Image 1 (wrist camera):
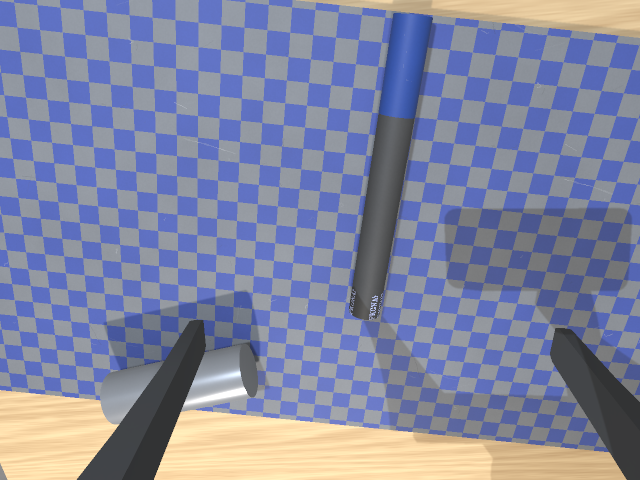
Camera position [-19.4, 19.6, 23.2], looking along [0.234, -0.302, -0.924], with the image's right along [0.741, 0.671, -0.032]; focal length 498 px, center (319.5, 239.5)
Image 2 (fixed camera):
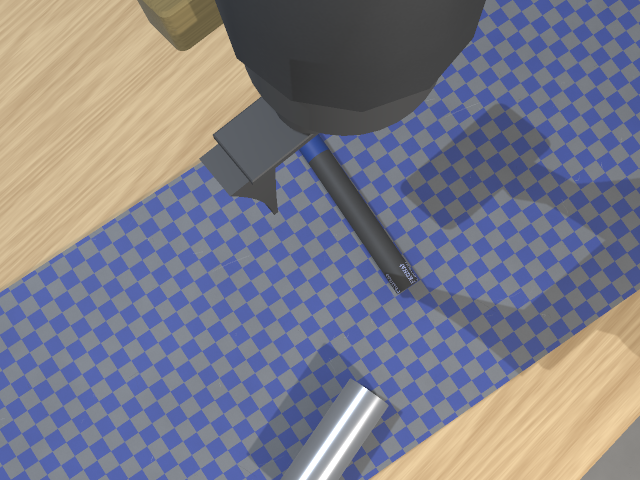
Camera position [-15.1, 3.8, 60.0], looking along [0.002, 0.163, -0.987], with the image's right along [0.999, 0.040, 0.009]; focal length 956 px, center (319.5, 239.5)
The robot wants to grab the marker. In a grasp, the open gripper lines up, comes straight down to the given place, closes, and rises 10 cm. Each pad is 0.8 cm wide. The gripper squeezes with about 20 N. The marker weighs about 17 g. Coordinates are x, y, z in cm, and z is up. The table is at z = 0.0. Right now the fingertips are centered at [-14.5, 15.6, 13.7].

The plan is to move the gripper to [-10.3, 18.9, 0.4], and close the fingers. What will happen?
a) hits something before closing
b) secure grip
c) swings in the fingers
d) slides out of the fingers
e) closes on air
a

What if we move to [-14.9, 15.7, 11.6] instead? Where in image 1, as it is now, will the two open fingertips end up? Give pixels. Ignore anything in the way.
[213, 278] and [511, 284]

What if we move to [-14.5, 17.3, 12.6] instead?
[259, 262] and [592, 269]

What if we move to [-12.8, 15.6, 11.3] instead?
[276, 321] and [557, 327]

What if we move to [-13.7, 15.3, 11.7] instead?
[239, 316] and [530, 322]
